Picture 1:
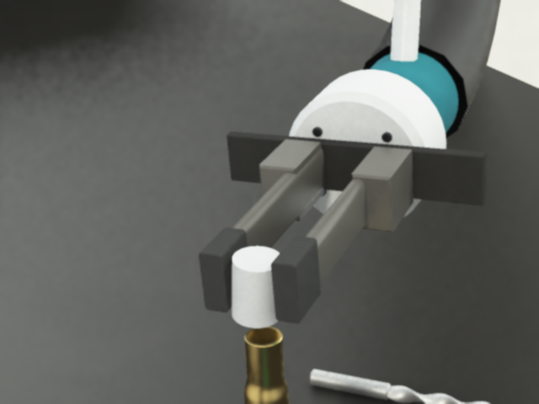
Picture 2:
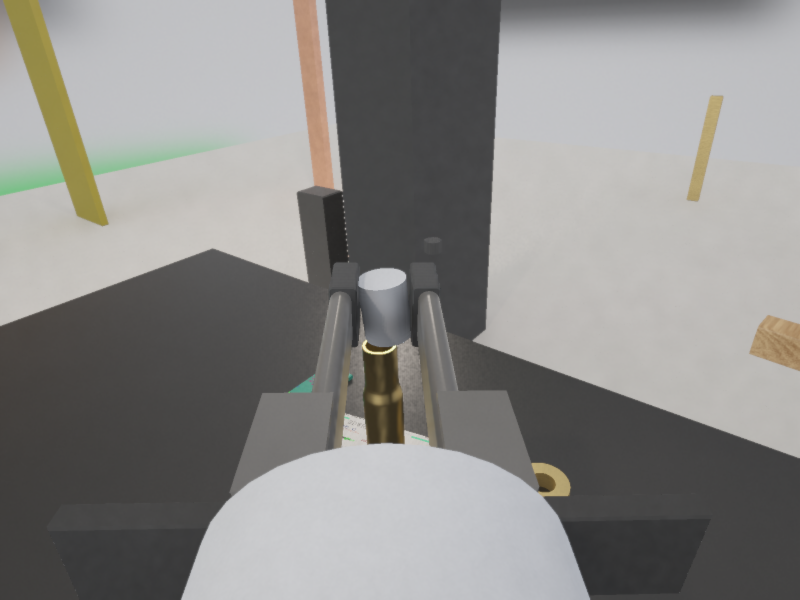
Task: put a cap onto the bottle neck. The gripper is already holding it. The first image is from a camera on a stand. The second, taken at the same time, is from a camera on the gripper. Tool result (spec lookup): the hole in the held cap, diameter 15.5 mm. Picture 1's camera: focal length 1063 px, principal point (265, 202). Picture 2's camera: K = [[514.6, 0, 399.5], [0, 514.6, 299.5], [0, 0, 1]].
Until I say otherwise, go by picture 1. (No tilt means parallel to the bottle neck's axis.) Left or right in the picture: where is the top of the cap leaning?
Right
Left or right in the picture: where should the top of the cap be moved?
Left
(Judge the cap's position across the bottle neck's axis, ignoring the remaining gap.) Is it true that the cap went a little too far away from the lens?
Yes
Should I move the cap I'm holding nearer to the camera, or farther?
I should move it nearer.
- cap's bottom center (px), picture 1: (256, 314)
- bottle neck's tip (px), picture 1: (263, 335)
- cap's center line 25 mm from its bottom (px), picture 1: (257, 259)
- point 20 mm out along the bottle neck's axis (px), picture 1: (261, 291)
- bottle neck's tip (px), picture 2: (379, 344)
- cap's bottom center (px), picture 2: (388, 334)
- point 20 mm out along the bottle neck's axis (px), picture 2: (376, 302)
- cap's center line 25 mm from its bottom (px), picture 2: (381, 279)
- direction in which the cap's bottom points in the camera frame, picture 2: [0.10, 0.88, 0.47]
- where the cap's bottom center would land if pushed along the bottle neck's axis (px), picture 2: (389, 348)
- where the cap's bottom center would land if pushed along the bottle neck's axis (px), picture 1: (257, 329)
